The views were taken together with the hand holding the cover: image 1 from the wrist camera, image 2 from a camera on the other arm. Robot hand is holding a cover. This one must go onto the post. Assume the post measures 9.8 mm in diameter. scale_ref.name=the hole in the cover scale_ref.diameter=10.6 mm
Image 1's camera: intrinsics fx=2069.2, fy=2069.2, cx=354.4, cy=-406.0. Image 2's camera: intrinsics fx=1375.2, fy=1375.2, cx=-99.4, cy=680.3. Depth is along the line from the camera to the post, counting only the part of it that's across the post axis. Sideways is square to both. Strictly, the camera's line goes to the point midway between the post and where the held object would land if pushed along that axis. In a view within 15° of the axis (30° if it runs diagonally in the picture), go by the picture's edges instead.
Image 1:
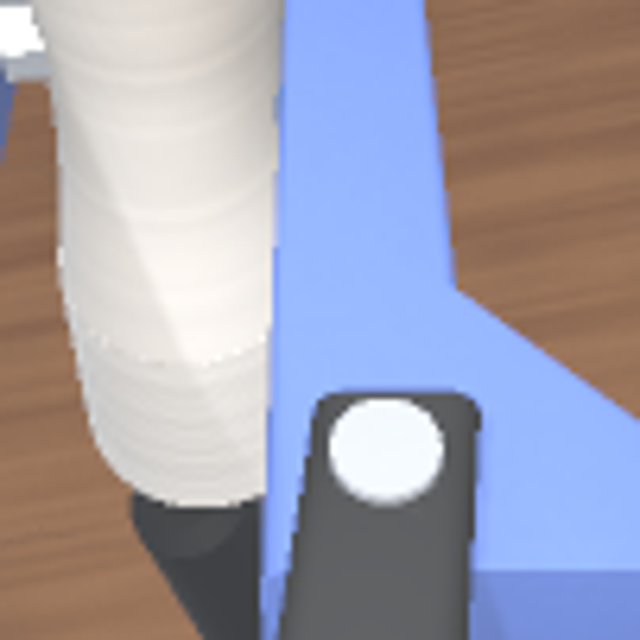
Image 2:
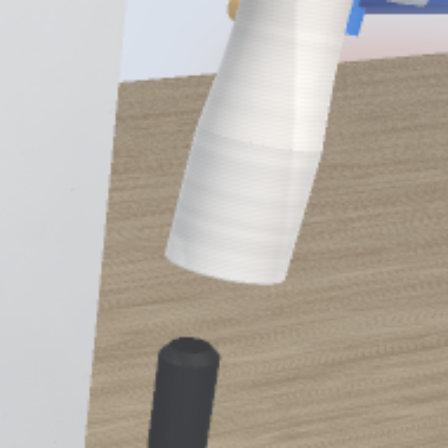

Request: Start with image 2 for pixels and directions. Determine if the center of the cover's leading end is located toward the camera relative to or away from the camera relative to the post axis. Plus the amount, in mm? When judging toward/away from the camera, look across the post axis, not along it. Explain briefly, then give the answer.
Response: Image 2: bottom at (224,267), post at (190,345)
Image 1: bottom at (211,390), post at (183,487)
Let g be the gap along the axis, d the offset away from image 2's camera, and s the offset to the right in image 2
s ≈ 3.4 mm
In image 2 it looks 12.1 mm out along the axis: 0.93 g + 0.38 d = 12.1
In image 1 it looks 5.3 mm across the axis (right is positive): 0.87 d + 0.49 s = 5.3
Solving: g = 11.3 mm, d = 4.2 mm
So: away, 4.2 mm

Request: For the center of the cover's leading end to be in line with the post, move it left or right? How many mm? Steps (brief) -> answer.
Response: Bottom at (224,267), post at (190,345)
Gap along the axis ≈ 11.4 mm
Pushed straight on, it lands at (213,337)
Its miss has a component of 21.7 px right
Scale that way ≈ 6.35 px/mm
Offset = 21.7 / 6.35 = 3.4 mm
So: left, 3.4 mm

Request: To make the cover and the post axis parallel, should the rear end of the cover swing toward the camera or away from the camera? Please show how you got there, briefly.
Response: If it were straight, the cover would be seen about 71° from end-on
It's seen about 79° from end-on
Its rear end leans 79 - 71 = 8° away from the camera, so its bottom points toward the camera
So: toward

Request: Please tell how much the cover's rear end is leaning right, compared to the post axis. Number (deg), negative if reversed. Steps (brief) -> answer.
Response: Bottom at (224,267)
30 mm back along its center line: (280,60)
If it were straight, that would be at (254,61)
The difference has a component of 25.5 px right
At about 7.09 px/mm, that's 25.5 / 7.09 = 3.6 mm
Its rear end leans asin(3.6 / 30) = 7° that way, so its bottom points left
So: 7
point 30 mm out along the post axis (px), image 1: (76,299)
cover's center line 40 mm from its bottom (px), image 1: (166,57)
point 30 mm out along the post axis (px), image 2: (217,150)
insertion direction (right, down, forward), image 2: [-0.01, 0.81, 0.59]
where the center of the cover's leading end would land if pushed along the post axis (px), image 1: (246,457)
